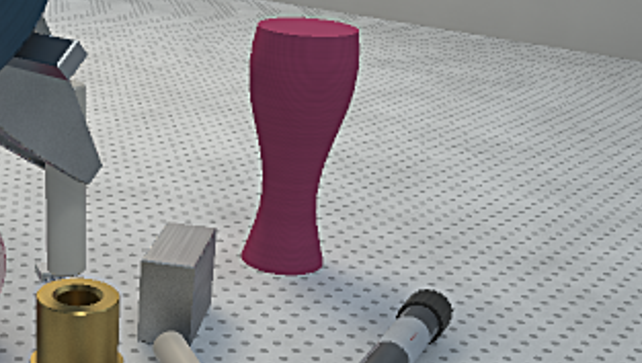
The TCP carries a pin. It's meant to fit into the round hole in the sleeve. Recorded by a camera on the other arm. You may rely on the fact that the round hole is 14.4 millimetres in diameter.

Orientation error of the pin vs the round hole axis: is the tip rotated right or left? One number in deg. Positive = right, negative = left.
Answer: 1
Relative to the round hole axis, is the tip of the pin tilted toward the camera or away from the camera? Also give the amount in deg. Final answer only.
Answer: 2° toward
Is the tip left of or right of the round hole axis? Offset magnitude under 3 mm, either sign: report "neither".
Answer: Left
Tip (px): x=66, y=270
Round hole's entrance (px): x=78, y=294
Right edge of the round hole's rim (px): x=99, y=295
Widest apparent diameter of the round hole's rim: 43 px
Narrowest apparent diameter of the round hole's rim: 18 px
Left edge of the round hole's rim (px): x=56, y=294
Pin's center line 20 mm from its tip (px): x=66, y=213
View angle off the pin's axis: 68°
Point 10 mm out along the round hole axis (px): x=78, y=267
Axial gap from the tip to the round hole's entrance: 8 mm
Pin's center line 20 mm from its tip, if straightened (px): x=67, y=213
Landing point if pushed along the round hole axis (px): x=66, y=291
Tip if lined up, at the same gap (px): x=78, y=273
